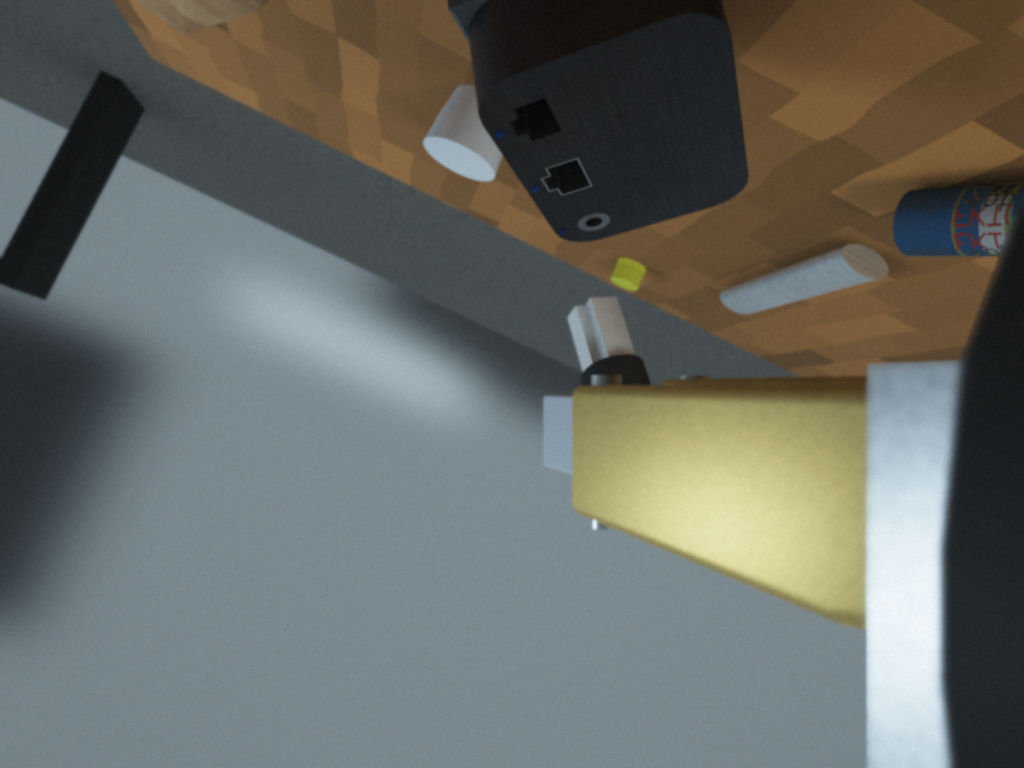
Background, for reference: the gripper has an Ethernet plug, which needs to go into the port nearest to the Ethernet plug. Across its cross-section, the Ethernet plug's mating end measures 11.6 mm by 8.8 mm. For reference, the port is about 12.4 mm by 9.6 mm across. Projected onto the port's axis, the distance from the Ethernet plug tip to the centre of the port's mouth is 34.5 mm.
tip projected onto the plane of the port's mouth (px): [570, 180]
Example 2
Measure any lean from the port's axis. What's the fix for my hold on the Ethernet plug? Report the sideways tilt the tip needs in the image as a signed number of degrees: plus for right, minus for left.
6.3°
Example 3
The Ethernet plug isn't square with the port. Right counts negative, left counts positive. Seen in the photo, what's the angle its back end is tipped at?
-6.3°
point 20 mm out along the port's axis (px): [581, 251]
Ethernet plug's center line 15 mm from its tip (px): [610, 368]
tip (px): [593, 310]
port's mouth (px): [569, 177]
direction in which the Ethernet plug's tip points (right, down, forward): [-0.22, -0.90, 0.39]
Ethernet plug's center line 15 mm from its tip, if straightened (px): [603, 371]
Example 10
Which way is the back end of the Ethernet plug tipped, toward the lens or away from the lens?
Toward the lens
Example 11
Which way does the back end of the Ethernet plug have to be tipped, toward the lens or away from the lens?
Away from the lens
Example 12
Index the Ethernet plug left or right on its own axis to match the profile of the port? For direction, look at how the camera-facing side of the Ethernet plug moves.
left
